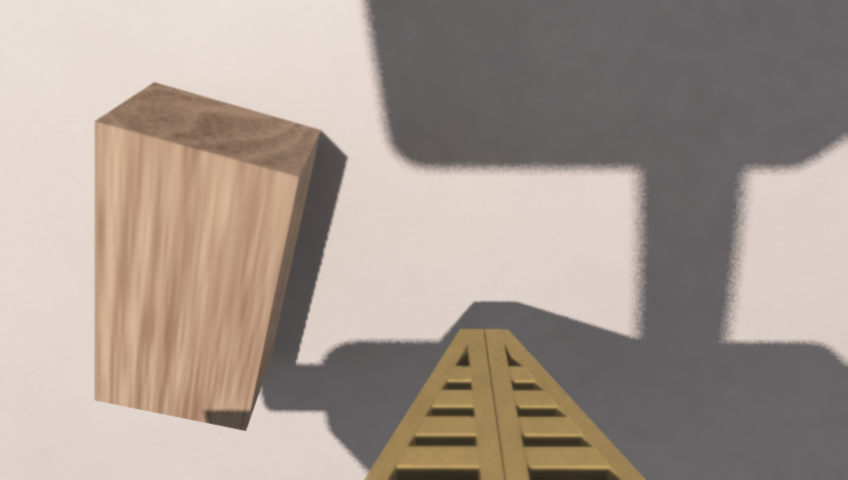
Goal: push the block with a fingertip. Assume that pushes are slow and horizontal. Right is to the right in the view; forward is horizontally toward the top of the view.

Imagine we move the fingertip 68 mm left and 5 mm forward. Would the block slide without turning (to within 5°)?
No.
